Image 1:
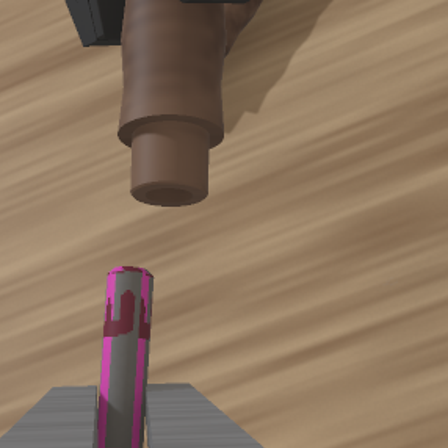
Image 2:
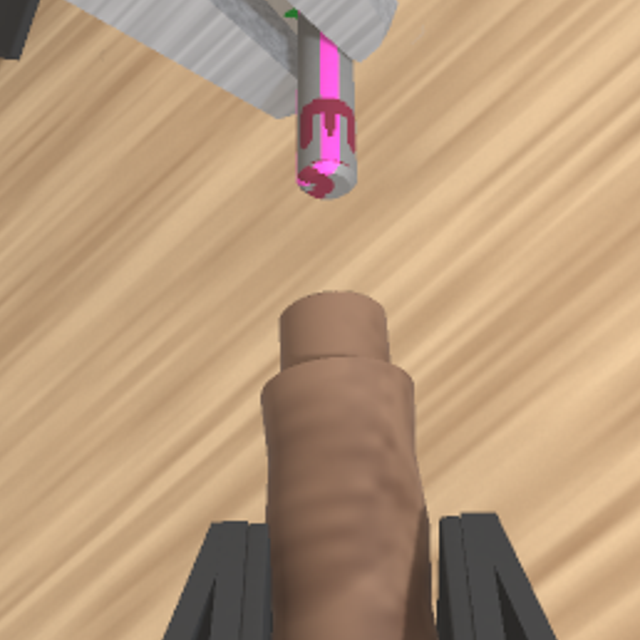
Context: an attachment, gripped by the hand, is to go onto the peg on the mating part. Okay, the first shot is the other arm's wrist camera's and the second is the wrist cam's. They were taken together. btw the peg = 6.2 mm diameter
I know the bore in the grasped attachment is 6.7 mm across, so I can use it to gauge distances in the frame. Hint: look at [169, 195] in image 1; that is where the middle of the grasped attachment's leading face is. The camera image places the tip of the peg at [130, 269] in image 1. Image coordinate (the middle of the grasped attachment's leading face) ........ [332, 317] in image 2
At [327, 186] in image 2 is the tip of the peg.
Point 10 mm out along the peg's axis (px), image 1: [135, 195]
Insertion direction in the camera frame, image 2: [-0.05, -0.80, 0.59]
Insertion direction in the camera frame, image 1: [-0.06, 1.00, -0.06]
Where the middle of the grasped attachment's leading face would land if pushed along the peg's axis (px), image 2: [331, 223]
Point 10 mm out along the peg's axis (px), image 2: [328, 268]

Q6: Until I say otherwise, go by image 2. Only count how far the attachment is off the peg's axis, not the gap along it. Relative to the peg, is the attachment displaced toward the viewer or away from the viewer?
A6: Away from the viewer

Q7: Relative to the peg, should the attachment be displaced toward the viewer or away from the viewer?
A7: Toward the viewer
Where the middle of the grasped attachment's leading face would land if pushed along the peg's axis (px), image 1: [163, 278]
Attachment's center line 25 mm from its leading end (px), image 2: [349, 562]
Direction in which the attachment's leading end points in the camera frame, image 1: [-0.03, 1.00, -0.09]

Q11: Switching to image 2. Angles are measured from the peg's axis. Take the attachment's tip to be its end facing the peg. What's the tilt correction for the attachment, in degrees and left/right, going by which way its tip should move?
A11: 3° right

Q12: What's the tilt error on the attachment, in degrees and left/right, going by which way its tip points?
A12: 3° left
